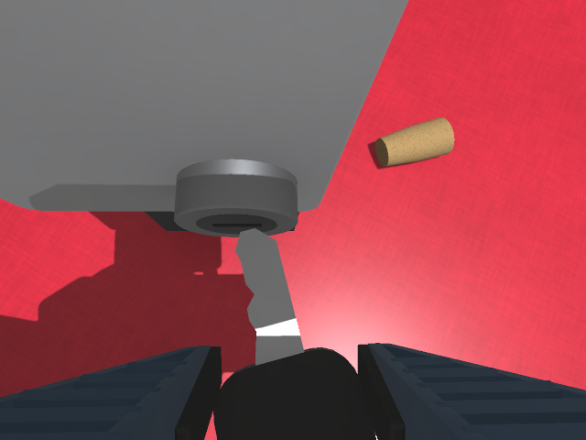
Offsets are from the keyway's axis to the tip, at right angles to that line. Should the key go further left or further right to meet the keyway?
left

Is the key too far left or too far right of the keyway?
right

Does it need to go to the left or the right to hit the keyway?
left

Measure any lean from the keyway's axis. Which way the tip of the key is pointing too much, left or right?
It points too much to the left.

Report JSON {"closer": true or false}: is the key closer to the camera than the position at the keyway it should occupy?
{"closer": true}

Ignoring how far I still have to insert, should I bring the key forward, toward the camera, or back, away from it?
I should bring it back.

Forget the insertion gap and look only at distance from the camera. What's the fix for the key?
Move it away from the camera.
